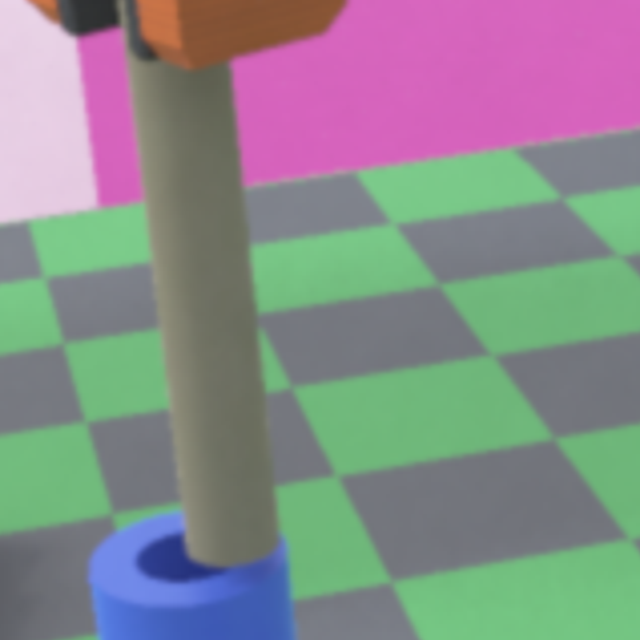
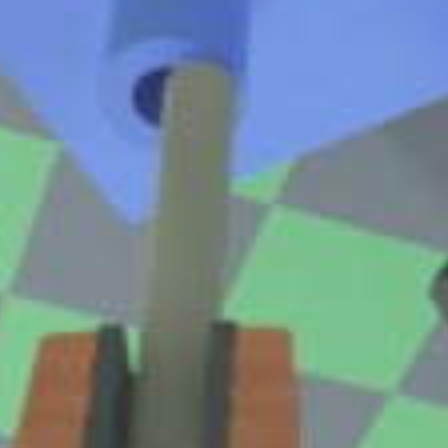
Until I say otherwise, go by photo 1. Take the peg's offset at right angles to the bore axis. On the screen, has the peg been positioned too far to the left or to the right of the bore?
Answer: It has been positioned too far to the right.

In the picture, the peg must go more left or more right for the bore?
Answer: More left

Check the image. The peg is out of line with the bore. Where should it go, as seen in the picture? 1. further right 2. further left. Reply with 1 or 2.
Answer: 2

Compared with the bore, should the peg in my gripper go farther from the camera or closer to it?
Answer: It should go farther from the camera.
